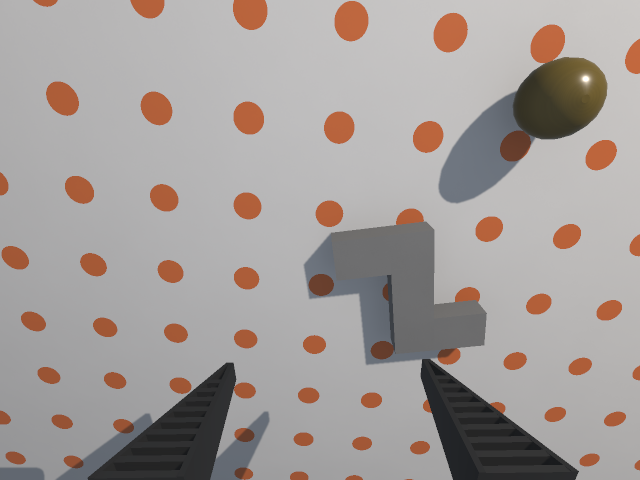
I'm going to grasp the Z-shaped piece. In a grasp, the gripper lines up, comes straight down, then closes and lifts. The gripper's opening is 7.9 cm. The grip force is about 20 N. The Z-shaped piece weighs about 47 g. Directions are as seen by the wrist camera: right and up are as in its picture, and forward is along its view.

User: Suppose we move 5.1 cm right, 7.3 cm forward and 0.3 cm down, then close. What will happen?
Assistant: A finger hits the Z-shaped piece on the way in.
